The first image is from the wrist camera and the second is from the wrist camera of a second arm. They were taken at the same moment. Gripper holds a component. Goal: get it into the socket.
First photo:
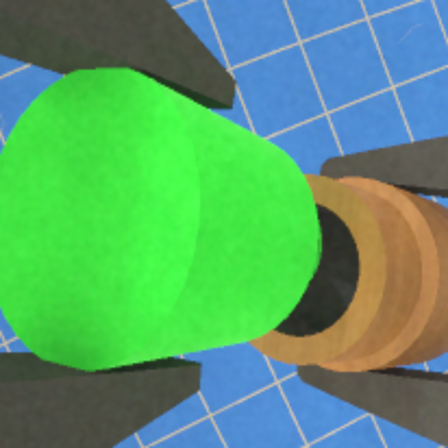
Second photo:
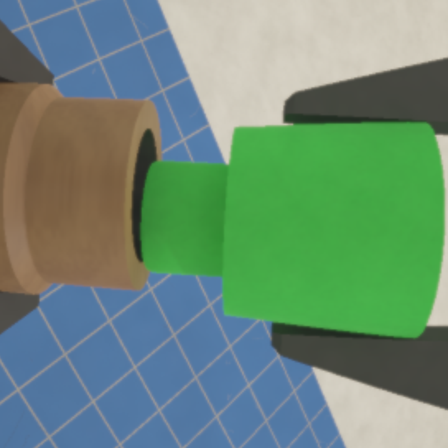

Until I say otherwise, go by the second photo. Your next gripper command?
Shift the component 2.4 mm up in the image and 3.7 mm towards the camera. Then guide it straight in.
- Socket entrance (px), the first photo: (299, 268)
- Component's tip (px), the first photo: (273, 245)
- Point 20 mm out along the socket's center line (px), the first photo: (194, 257)
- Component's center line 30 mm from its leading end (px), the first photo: (95, 218)
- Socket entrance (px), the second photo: (145, 195)
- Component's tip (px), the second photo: (151, 216)
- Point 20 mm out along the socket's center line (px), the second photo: (320, 205)
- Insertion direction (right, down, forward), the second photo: [-1.00, -0.06, 0.02]
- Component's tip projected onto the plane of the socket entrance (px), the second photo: (150, 216)
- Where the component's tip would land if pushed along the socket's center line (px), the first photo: (274, 245)
